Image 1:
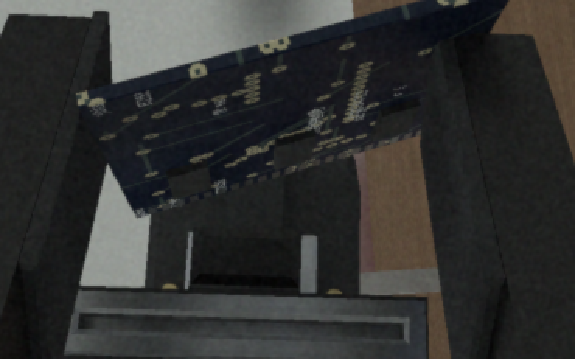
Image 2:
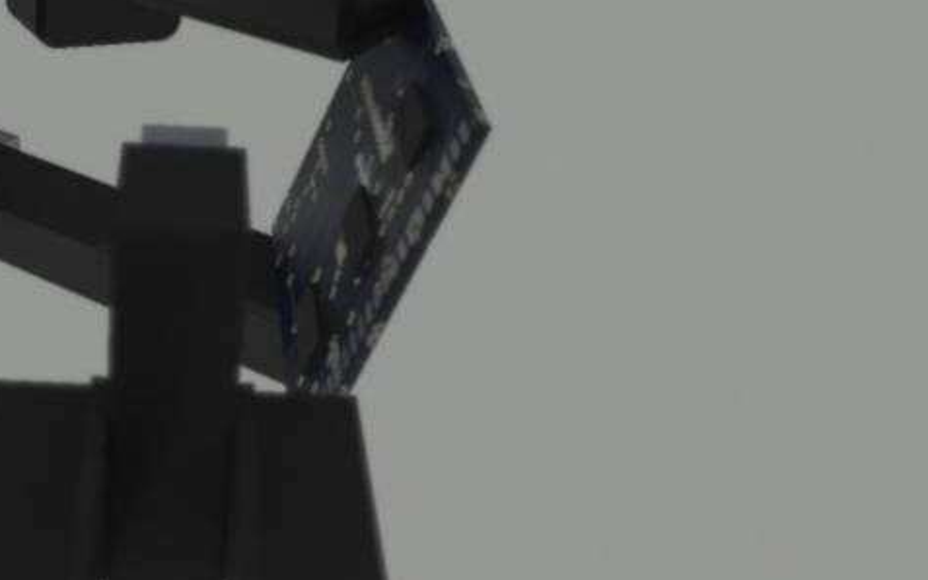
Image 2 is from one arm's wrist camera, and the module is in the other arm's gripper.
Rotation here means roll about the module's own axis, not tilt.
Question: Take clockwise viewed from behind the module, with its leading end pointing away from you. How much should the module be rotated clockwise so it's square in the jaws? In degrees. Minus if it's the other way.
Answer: 18
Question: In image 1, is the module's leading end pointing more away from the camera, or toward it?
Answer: Away
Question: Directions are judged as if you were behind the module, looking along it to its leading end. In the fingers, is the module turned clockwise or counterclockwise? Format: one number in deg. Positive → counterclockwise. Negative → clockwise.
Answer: 18
